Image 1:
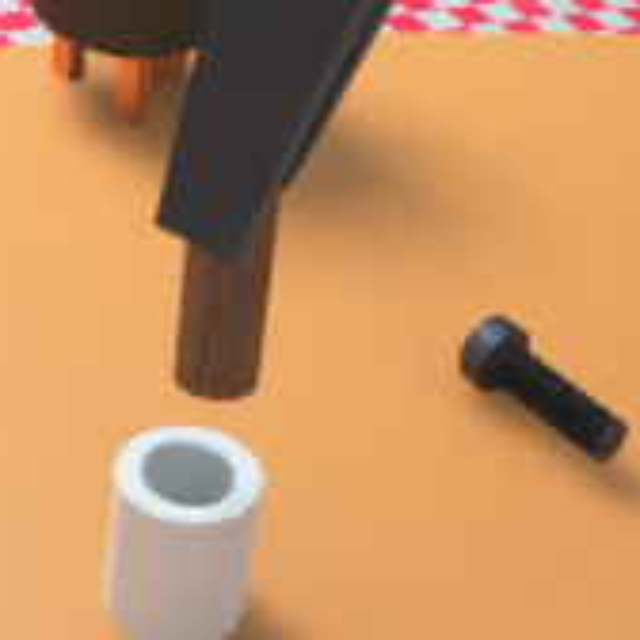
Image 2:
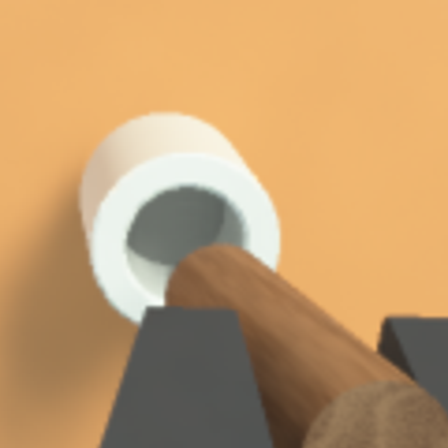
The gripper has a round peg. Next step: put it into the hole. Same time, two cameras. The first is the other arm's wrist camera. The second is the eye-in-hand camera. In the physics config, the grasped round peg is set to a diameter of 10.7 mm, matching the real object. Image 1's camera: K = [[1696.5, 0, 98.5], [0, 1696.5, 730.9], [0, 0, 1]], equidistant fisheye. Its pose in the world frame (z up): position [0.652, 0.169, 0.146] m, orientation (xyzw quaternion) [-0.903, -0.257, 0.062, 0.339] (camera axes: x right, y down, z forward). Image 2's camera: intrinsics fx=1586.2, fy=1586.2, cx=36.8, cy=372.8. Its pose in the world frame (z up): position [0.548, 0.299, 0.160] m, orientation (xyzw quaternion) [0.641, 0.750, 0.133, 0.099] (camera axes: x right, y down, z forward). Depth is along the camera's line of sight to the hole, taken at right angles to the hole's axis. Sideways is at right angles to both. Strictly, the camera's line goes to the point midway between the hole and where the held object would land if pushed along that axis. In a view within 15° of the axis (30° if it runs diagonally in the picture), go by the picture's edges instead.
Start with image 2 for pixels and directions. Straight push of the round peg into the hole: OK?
No. Tilt the round peg's rear end 7° left, pivoting on its tip. Move the round peg 0.001 m left and 0.002 m towards the camera. Then guide it straight in.
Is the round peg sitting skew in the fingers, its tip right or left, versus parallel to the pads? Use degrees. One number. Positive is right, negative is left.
-6
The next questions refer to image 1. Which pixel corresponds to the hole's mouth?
[190, 472]
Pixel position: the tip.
[215, 378]
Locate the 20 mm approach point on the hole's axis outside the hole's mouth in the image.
[206, 350]
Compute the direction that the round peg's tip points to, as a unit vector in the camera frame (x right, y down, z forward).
[-0.05, 0.73, 0.68]
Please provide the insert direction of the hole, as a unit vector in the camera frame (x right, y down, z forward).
[-0.06, 0.64, 0.76]
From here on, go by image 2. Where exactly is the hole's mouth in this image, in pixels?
[185, 247]
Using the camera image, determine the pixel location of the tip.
[218, 299]
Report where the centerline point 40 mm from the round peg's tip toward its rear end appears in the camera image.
[350, 429]
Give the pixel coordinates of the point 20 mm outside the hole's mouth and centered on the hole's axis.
[210, 302]
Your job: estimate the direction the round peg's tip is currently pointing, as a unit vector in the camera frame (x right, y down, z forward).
[-0.12, -0.27, 0.95]
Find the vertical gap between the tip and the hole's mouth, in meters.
0.015 m
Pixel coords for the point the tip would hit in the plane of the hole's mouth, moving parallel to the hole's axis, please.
[200, 258]
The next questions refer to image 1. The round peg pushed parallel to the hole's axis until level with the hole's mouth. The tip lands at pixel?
[203, 468]
